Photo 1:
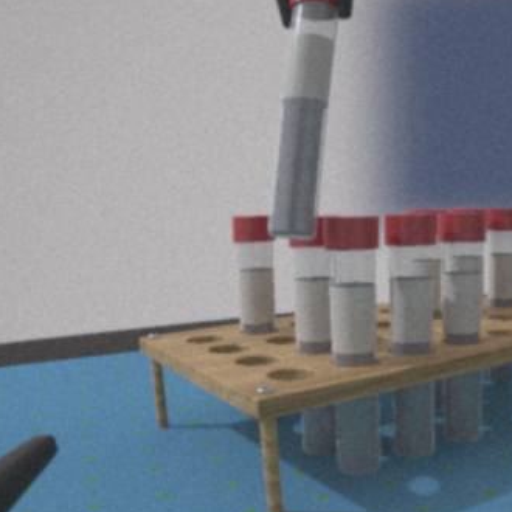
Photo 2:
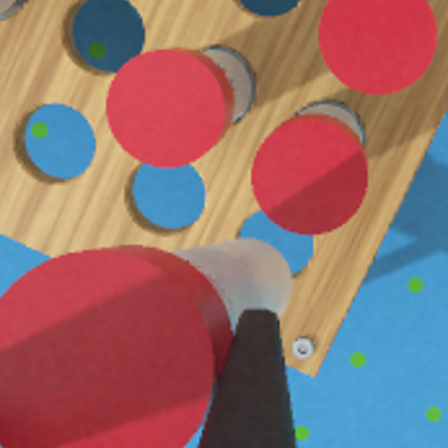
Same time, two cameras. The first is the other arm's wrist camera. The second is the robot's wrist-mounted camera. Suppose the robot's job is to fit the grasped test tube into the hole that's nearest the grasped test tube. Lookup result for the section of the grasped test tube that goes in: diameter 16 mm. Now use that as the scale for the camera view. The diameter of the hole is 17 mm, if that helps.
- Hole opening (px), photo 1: [291, 373]
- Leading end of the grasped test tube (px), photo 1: [291, 236]
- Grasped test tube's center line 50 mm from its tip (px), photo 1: [306, 91]
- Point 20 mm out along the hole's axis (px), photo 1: [288, 314]
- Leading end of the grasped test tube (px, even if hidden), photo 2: [246, 284]
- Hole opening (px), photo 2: [274, 246]
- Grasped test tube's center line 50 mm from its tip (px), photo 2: [192, 314]
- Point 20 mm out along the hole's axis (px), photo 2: [264, 269]
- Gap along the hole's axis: 45.3 mm
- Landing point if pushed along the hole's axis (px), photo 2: [273, 229]
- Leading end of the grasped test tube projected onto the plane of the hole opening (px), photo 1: [297, 370]
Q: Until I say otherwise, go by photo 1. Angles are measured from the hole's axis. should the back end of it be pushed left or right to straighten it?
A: left
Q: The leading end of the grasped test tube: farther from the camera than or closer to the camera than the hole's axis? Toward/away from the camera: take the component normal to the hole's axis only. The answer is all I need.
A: Farther
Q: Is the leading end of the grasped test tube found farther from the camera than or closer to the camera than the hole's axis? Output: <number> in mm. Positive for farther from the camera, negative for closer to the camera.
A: 3.2
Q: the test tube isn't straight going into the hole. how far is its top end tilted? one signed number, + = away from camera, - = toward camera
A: +9°
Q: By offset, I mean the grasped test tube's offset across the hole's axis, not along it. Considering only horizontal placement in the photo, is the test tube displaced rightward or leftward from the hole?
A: It's displaced rightward.
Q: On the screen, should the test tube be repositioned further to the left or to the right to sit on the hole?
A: It should be repositioned further to the left.
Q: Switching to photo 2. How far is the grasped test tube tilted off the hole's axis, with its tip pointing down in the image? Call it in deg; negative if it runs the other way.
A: 11
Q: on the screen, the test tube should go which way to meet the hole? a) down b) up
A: a
